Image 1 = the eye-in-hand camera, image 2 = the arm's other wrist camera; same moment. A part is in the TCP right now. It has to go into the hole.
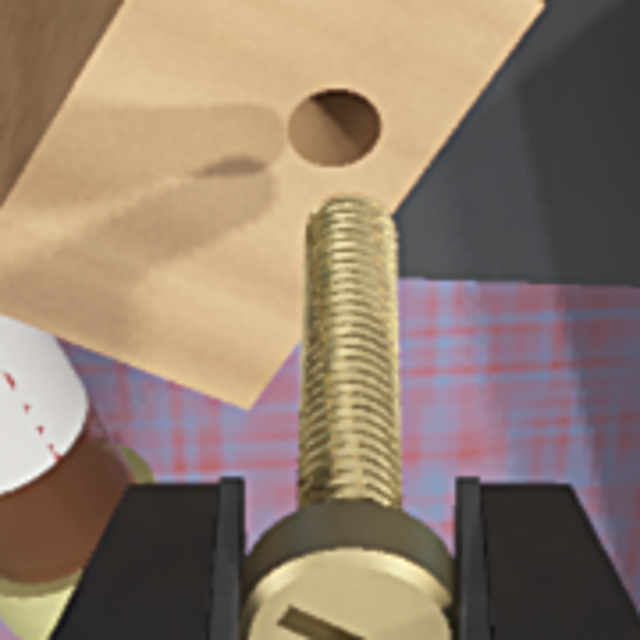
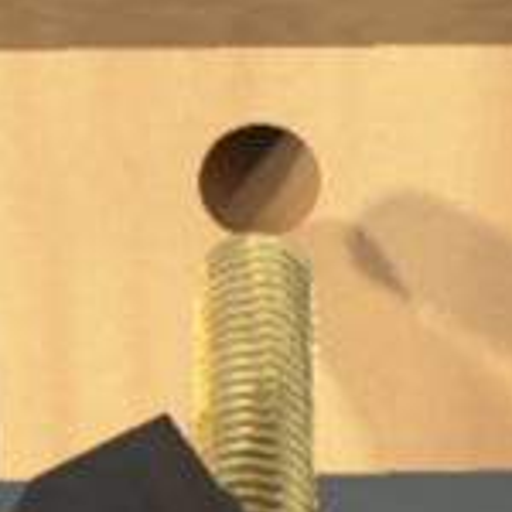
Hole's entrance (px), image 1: [334, 128]
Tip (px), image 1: [349, 230]
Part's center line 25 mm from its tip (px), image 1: [349, 395]
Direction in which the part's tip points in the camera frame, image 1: [0.00, -0.59, 0.80]
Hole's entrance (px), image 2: [259, 181]
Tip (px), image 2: [255, 280]
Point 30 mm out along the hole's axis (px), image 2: [281, 353]
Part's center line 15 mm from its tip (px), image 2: [251, 401]
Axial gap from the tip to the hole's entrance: 16.9 mm
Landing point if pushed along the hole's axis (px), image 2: [245, 189]
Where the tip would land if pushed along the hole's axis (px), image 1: [335, 118]
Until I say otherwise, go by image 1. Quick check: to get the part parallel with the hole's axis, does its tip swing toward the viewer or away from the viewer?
Toward
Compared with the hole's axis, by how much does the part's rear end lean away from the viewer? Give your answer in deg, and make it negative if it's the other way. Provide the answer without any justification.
-7
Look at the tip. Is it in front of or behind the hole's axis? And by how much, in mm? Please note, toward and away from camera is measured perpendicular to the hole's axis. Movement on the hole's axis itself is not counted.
In front, 1.2 mm
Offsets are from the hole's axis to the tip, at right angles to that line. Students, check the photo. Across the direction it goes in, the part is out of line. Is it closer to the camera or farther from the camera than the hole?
Closer
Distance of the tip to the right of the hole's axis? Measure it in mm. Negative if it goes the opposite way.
+0.2
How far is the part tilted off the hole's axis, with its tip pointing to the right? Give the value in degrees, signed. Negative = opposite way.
+4
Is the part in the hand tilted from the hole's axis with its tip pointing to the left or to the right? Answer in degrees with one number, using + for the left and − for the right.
-4
